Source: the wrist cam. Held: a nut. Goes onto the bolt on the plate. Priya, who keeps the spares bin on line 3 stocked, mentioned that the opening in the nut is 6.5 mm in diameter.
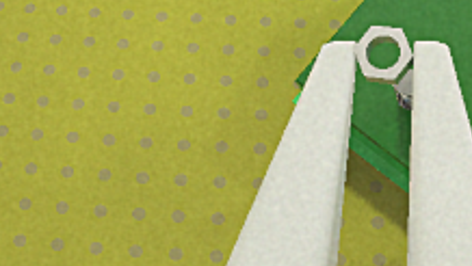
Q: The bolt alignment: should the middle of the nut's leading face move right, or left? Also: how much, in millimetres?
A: 2.9 mm right
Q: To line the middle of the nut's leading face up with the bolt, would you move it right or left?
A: Right
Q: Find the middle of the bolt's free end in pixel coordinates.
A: (407, 81)
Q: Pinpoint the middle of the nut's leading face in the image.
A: (386, 58)
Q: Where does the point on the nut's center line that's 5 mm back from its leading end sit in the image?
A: (383, 52)
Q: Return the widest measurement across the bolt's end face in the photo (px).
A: 28
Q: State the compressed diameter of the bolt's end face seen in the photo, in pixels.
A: 26
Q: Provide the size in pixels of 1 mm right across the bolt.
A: 4.8
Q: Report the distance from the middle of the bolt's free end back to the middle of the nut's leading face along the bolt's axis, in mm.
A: 17.1
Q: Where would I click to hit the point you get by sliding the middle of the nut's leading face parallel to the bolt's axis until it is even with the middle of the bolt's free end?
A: (393, 82)
